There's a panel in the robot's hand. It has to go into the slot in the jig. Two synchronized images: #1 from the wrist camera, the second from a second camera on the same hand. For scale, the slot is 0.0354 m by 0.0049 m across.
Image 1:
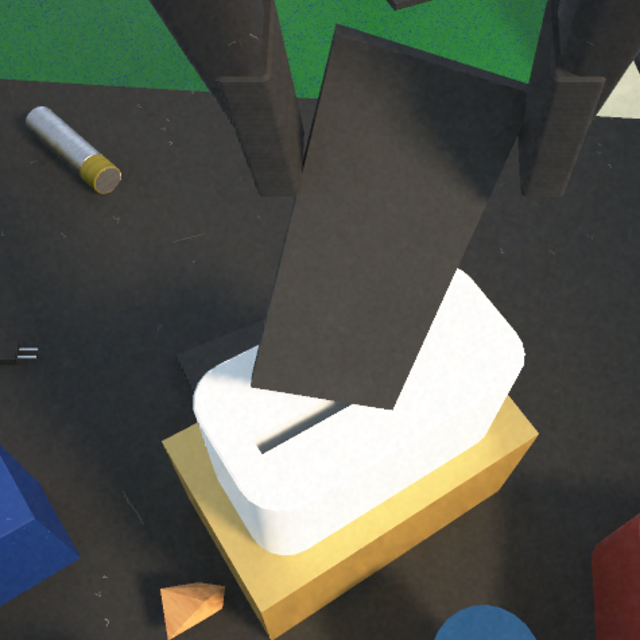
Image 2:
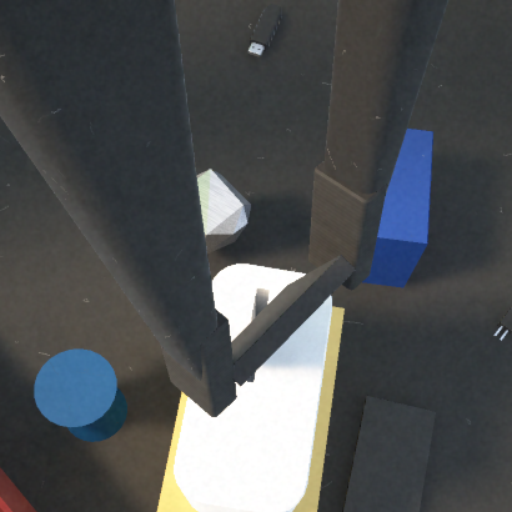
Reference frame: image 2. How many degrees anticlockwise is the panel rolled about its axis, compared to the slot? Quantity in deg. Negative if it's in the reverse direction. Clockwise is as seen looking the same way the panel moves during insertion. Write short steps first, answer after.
Across its leading end, its midline runs from (250, 322) to (260, 331)
Matched to the slot, that would run from (248, 325) to (261, 328)
So it's rolled about 34° clockwise
Answer: -34
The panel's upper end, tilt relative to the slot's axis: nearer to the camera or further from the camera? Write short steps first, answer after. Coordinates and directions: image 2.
Leading end at (255, 326)
50 mm back along its center line: (273, 323)
If it were straight, that would be at (259, 256)
The difference has a component of 60.7 px nearer to the camera
At about 3.5 px/mm, that's 60.7 / 3.5 = 17.3 mm
Its upper end leans asin(17.3 / 50) = 20° that way, so its leading end points further from the camera
Answer: Nearer
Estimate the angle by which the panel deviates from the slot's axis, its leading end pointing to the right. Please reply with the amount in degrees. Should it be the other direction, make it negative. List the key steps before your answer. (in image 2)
Leading end at (255, 326)
50 mm back along its center line: (273, 323)
If it were straight, that would be at (259, 256)
The difference has a component of 17.5 px to the right
At about 3.82 px/mm, that's 17.5 / 3.82 = 4.6 mm
Its upper end leans asin(4.6 / 50) = 5° that way, so its leading end points to the left
Answer: -5
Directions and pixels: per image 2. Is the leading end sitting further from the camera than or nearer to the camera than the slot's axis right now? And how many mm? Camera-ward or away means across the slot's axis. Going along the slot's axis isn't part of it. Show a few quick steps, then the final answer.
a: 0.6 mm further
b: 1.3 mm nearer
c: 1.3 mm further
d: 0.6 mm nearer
Image 2: leading end at (255, 326), slot at (255, 334)
Image 1: leading end at (323, 393), slot at (318, 412)
Let g be the gap along the axis, d the offset away from image 2's camera, and s the offset to the right in image 2
s ≈ -0.1 mm
In image 2 it looks 2.4 mm out along the axis: 0.36 g + 0.93 d = 2.4
In image 1 it looks 4.8 mm out along the axis: 0.42 g - 0.57 d + 0.7 s = 4.8
Solving: g = 9.9 mm, d = -1.3 mm
Answer: b
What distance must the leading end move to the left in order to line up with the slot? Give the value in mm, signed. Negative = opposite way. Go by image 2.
-0.1
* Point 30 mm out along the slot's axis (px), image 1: (320, 354)
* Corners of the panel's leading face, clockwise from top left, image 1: (251, 374), (391, 398), (392, 411), (250, 388)
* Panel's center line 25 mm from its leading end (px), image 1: (349, 317)
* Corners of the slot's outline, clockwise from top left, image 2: (256, 287), (270, 289), (253, 382), (239, 380)
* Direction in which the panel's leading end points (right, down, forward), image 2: [-0.12, -0.06, 0.99]
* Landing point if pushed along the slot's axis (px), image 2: (254, 337)
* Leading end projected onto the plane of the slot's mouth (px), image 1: (322, 410)
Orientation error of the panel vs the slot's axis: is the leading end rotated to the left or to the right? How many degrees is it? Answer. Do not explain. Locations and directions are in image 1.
12 degrees left
